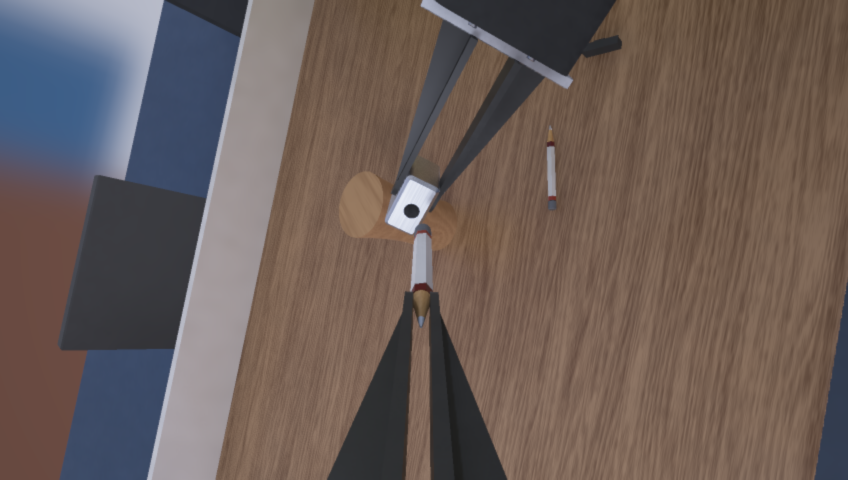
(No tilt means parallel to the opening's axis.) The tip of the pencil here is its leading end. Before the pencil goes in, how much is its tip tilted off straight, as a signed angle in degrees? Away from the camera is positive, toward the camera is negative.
+8°
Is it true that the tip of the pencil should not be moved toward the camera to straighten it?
No
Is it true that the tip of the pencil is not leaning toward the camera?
Yes
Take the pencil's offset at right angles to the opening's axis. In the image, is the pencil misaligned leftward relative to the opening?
No
